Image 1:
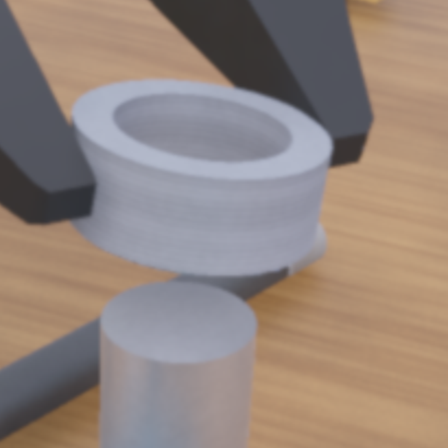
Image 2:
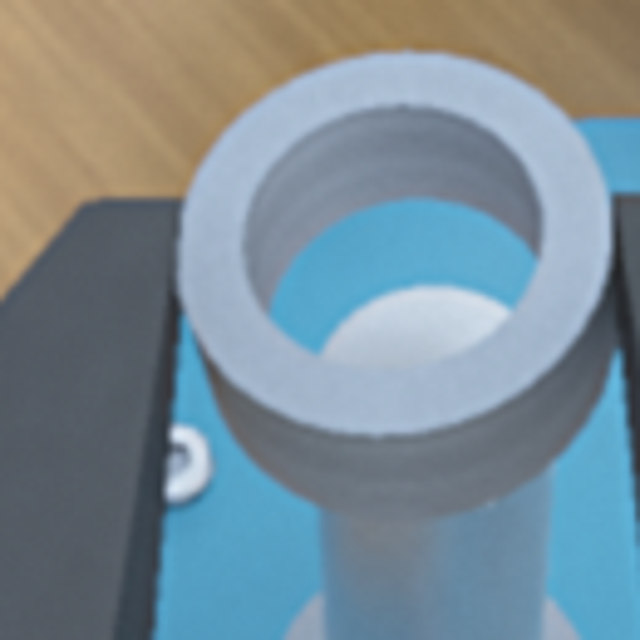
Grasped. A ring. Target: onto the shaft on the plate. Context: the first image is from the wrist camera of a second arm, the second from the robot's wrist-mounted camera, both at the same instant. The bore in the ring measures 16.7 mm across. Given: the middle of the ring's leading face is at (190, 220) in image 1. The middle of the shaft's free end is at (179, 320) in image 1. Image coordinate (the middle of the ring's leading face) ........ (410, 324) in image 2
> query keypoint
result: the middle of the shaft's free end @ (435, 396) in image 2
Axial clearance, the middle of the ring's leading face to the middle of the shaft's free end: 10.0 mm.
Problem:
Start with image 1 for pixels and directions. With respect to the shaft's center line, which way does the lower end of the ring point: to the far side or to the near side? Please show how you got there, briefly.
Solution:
If it were straight, the ring would be seen about 62° from end-on
It's seen about 66° from end-on
Its tail end leans 66 - 62 = 4° to the far side, so its lower end points to the near side
So: near side
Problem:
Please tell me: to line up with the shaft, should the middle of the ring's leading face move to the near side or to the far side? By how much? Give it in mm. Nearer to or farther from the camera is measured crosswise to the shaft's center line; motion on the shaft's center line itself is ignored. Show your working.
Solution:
Image 1: lower end at (190, 220), shaft at (179, 320)
Image 2: lower end at (410, 324), shaft at (435, 396)
Let g be the gap along the axis, d the offset away from image 1's camera, and s the offset to the right in image 1
s ≈ 0.7 mm
In image 1 it looks 9.5 mm out along the axis: 0.85 g + 0.52 d = 9.5
In image 2 it looks 3.9 mm out along the axis: 0.51 g - 0.76 d + 0.4 s = 3.9
Solving: g = 10.0 mm, d = 1.9 mm
So: 1.9 mm to the near side
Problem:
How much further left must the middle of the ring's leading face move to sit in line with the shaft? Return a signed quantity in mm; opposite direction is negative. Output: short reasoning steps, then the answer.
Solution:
Lower end at (190, 220), shaft at (179, 320)
Gap along the axis ≈ 10.0 mm
Pushed straight on, it lands at (186, 310)
Its miss has a component of 6.9 px right
Scale that way ≈ 10.24 px/mm
Offset = 6.9 / 10.24 = 0.7 mm
So: 0.7
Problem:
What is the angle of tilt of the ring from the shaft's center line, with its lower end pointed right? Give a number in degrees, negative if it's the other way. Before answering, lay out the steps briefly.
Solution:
Lower end at (190, 220)
10 mm back along its center line: (203, 121)
If it were straight, that would be at (195, 123)
The difference has a component of 8.8 px right
At about 10.93 px/mm, that's 8.8 / 10.93 = 0.8 mm
Its tail end leans asin(0.8 / 10) = 5° that way, so its lower end points left
So: -5
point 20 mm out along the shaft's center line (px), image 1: (187, 132)
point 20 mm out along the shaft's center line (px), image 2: (437, 202)
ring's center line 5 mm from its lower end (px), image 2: (401, 276)
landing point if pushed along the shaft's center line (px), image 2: (410, 416)
